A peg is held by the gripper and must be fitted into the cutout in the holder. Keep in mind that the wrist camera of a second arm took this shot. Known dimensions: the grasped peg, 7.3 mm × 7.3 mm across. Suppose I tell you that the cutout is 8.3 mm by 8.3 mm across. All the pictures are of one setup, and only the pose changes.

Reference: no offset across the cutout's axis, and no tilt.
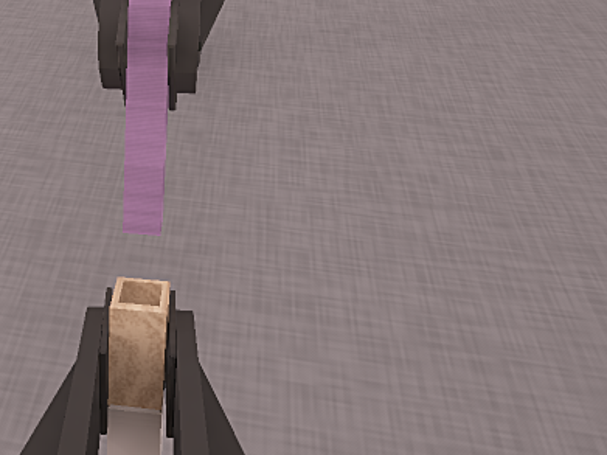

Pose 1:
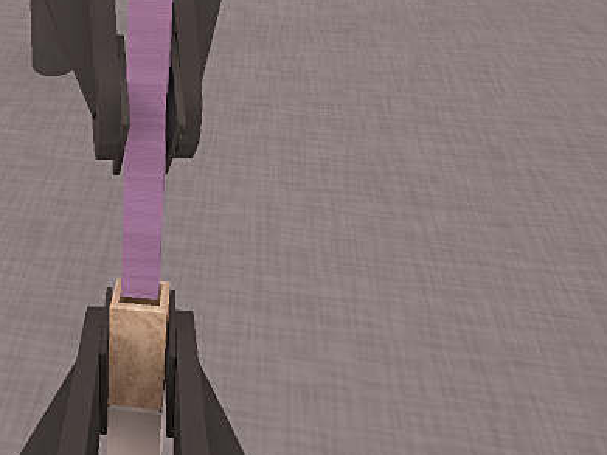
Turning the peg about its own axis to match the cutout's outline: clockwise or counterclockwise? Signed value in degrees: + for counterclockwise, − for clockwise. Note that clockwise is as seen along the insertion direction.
0

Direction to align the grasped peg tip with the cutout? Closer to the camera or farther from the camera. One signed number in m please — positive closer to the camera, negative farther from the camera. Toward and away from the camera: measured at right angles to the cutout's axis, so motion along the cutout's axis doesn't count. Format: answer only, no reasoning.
0.000

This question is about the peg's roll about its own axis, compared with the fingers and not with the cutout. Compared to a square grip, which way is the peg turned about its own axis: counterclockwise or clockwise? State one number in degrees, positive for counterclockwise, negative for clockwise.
-13

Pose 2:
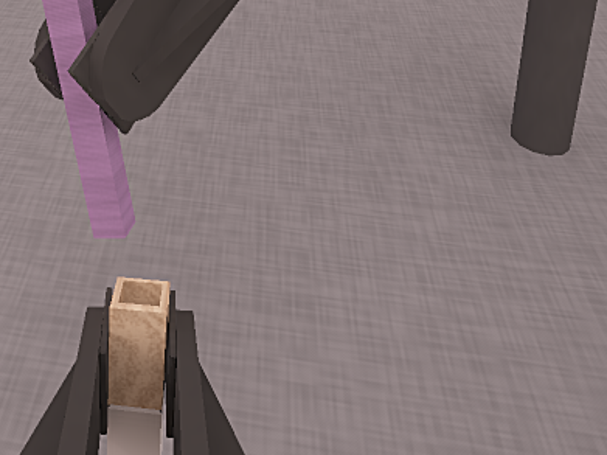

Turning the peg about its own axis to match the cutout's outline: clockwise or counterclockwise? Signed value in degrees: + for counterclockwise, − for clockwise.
+11

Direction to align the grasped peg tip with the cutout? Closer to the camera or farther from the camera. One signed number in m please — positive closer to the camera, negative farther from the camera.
+0.011

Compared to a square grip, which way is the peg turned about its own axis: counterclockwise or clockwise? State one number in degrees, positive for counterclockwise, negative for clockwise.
+27

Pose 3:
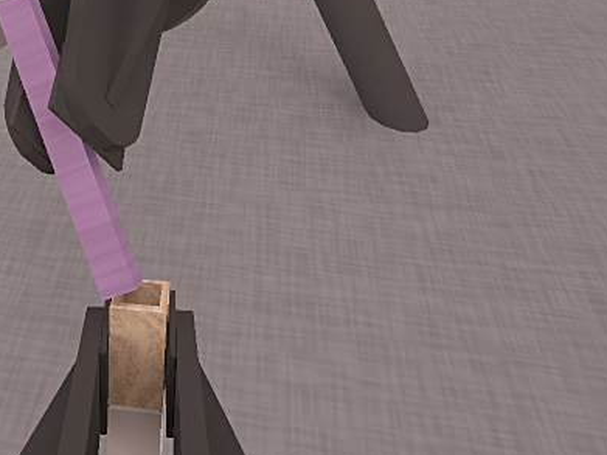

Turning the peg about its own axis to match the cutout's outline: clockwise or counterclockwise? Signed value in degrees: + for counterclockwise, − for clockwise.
+1

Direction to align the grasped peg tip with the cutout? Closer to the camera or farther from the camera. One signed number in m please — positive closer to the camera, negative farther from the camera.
-0.004

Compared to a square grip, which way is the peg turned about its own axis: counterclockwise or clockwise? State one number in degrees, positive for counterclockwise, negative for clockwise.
+19

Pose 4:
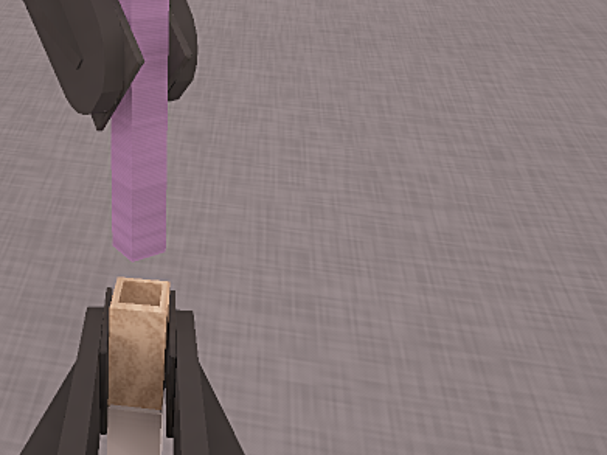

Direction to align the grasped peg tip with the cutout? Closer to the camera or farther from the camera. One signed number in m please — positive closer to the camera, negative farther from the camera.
-0.007

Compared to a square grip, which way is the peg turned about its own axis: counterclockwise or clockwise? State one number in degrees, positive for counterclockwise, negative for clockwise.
+3

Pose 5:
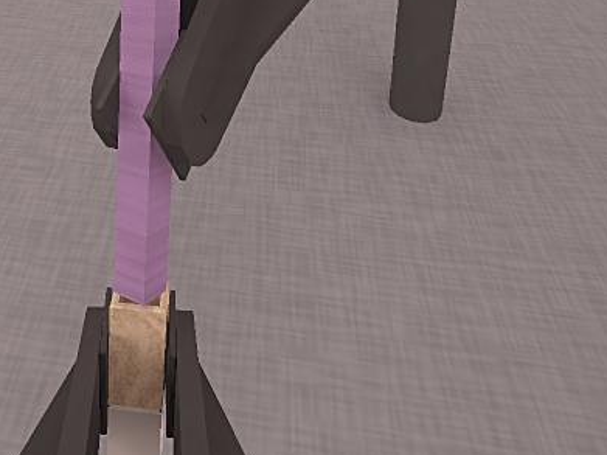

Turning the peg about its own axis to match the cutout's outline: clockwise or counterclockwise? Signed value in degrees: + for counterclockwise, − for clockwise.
+32

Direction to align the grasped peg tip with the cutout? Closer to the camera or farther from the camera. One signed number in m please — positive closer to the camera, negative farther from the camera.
-0.005

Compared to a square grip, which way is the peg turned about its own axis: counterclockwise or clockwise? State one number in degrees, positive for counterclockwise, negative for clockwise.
-8

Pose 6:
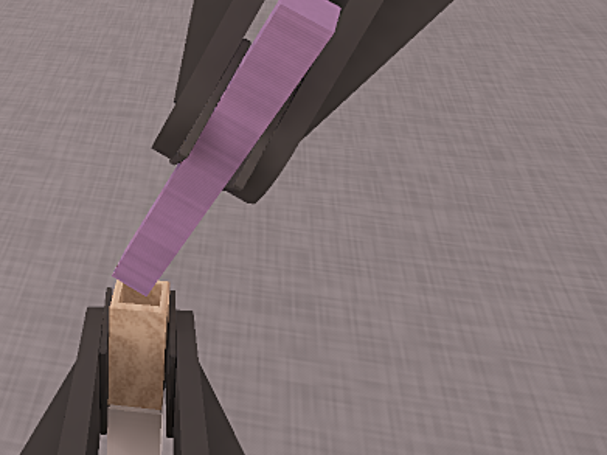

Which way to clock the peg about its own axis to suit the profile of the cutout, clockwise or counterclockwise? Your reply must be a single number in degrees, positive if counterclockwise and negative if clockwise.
+11

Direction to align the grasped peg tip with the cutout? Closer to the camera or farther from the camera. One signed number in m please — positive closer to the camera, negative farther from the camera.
-0.010

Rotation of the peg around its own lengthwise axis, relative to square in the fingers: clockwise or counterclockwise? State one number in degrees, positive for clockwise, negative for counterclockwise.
0
